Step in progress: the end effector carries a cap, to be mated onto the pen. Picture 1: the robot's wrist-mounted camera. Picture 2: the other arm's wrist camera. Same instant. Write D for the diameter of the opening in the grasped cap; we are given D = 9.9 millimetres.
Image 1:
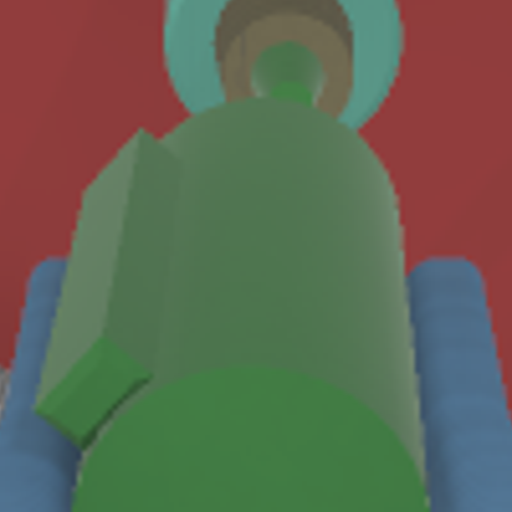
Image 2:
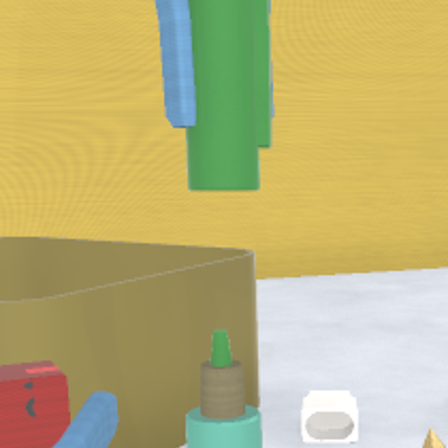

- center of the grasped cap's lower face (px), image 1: (262, 228)
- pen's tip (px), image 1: (290, 103)
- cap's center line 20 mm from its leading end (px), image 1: (257, 370)
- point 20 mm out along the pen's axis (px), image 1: (301, 193)
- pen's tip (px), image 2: (220, 330)
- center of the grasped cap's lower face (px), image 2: (224, 190)
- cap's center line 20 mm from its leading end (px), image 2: (221, 78)
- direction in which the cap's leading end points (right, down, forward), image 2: [0.00, 0.98, 0.22]
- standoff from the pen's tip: 26.3 mm
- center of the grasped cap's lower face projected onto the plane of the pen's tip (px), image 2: (229, 329)
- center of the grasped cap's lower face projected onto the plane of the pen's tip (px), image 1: (253, 104)
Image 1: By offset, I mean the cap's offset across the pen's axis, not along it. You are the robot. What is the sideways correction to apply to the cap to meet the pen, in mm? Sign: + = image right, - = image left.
+2.1 mm
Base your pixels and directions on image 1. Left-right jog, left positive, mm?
-2.1 mm
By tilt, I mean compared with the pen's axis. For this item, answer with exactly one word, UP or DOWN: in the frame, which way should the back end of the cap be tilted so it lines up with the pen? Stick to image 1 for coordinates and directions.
UP
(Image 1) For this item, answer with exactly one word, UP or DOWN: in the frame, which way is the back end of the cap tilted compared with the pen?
DOWN
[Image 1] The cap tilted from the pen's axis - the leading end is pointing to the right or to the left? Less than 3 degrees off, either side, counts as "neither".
neither
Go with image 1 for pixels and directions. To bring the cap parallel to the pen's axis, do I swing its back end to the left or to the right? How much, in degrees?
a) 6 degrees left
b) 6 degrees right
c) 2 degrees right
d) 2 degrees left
c
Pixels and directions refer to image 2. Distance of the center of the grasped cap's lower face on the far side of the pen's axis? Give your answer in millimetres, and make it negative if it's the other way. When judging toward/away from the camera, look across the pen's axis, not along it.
1.2
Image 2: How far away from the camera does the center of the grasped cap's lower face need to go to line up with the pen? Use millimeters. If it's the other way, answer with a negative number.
-1.2
